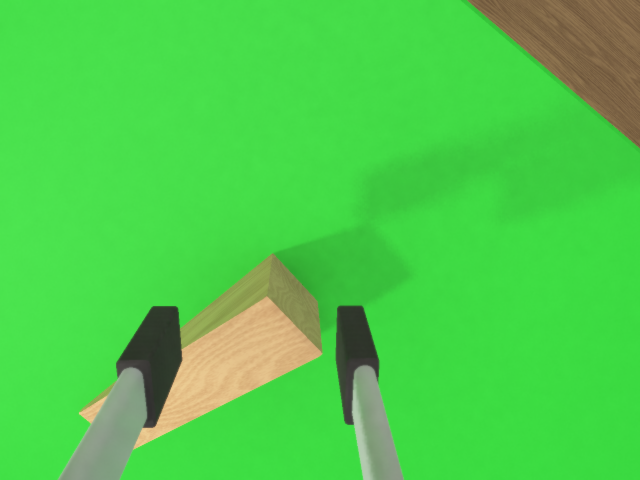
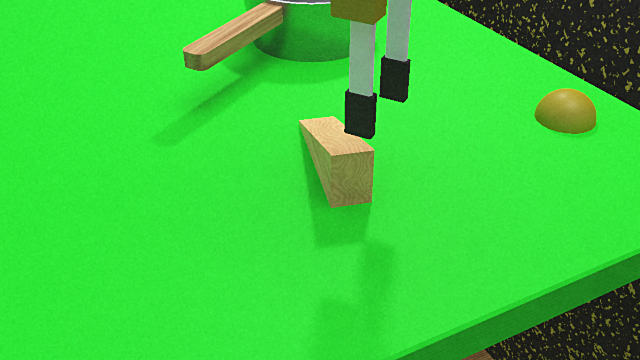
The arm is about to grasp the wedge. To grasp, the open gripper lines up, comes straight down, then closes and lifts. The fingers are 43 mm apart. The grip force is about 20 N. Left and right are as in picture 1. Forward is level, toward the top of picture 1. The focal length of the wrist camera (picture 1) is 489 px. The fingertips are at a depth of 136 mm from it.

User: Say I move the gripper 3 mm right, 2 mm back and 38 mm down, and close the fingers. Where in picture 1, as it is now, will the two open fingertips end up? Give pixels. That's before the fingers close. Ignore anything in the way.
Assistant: (214, 286) and (336, 286)

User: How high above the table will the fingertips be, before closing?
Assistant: 30 mm

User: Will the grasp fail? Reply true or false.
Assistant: true

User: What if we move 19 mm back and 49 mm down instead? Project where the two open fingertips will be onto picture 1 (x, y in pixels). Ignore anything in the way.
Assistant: (213, 315) and (325, 315)

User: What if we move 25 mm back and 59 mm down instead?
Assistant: (218, 317) and (324, 317)

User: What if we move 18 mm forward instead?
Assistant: (174, 272) and (336, 272)

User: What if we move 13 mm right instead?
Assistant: (228, 333) and (382, 332)
